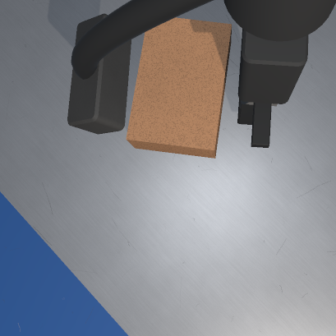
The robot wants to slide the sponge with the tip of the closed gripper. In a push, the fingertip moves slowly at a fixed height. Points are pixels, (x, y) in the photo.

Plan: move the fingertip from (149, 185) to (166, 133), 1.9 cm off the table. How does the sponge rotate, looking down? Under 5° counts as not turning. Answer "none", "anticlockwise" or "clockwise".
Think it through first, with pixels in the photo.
In the photo, it goes mostly up.
The center of mass is at (182, 87).
The push's line passes through the center of mass.
Pushing up, through the center of mass, slides it with almost no turn.
Answer: none
